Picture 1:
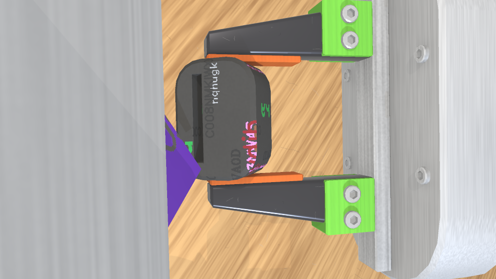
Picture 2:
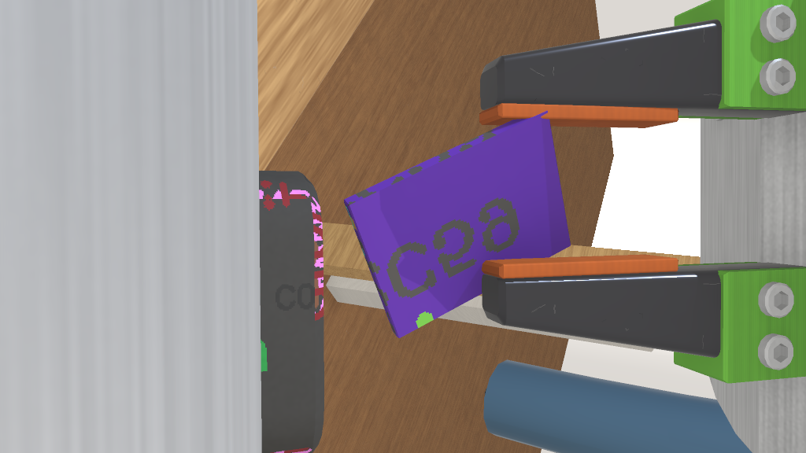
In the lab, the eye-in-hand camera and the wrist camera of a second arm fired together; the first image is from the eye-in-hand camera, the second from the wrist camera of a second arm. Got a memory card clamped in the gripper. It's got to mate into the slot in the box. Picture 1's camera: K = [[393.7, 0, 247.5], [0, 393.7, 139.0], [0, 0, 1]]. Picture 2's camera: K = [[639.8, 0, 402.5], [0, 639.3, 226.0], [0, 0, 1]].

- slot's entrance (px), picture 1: [197, 118]
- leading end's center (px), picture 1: [173, 132]
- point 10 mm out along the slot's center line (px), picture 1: [180, 117]
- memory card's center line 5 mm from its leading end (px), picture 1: [166, 141]
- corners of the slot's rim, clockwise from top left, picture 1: [191, 74], [200, 73], [203, 162], [193, 162]
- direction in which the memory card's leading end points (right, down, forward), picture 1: [0.19, -0.45, 0.87]
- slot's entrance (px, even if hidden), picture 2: [295, 306]
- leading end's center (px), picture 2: [372, 273]
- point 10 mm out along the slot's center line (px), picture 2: [367, 302]
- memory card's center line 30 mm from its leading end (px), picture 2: [545, 185]
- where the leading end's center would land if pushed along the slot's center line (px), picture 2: [293, 276]
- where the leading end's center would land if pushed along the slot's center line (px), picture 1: [192, 132]
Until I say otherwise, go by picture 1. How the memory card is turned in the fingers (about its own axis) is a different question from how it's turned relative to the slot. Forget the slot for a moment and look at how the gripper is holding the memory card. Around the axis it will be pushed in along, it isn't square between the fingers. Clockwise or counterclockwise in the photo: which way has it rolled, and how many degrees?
counterclockwise, 23.4 degrees
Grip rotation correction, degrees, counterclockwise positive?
-23.4°
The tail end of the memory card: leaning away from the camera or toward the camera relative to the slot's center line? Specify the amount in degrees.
toward, 6.0°
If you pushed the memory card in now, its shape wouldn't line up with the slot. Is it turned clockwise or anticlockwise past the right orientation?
It's turned anticlockwise past it.
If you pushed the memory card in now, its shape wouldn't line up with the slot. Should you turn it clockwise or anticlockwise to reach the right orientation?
Turn it clockwise.
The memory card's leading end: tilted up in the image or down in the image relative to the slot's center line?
up
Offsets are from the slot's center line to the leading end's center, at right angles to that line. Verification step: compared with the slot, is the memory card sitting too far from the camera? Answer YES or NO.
YES
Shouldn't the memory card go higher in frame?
Yes
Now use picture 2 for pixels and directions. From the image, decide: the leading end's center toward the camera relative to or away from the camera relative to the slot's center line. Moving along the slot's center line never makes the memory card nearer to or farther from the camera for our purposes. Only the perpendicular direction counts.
away
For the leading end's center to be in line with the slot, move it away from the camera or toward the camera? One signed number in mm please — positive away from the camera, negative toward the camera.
-1.0
